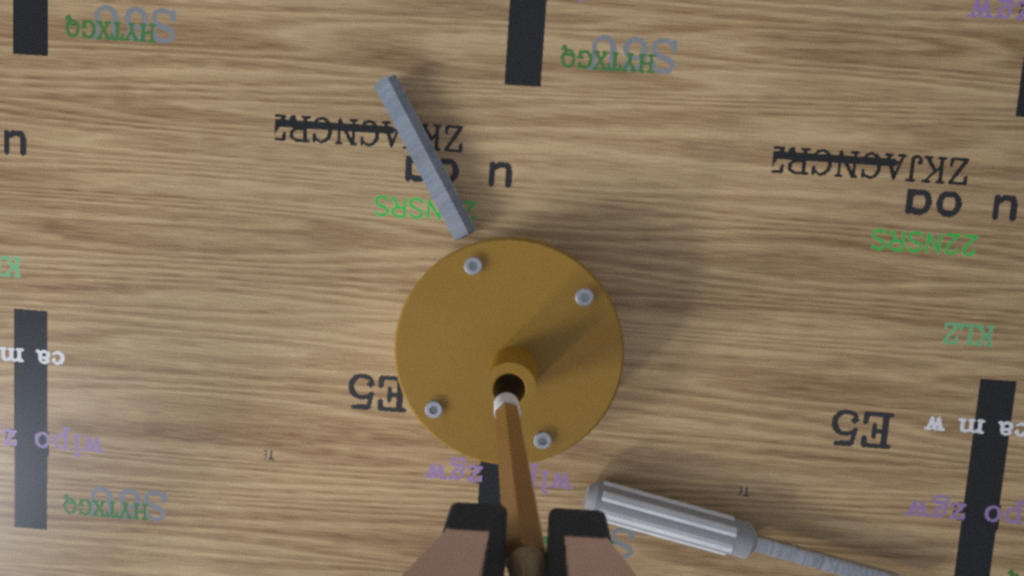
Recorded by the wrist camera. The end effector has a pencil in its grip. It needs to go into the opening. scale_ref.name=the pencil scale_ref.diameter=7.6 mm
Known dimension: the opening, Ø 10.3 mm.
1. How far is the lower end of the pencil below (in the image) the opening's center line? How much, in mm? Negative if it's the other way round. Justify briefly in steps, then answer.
Leading end at (506, 403), opening at (509, 389)
Gap along the axis ≈ 10.4 mm
Pushed straight in, it lands at (508, 395)
Its miss has a component of 5.7 px down in the image
Scale that way ≈ 3.09 px/mm
Offset = 5.7 / 3.09 = 1.8 mm
Final answer: 1.8

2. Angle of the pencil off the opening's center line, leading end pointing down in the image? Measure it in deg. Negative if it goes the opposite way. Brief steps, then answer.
Leading end at (506, 403)
50 mm back along its center line: (514, 464)
If it were straight, that would be at (494, 462)
The difference has a component of 1.3 px down in the image
At about 4.28 px/mm, that's 1.3 / 4.28 = 0.3 mm
Its rear end leans asin(0.3 / 50) = 0° that way
Final answer: 0
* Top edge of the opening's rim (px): (509, 373)
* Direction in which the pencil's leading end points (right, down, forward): [-0.06, -0.10, 0.99]
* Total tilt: 5°
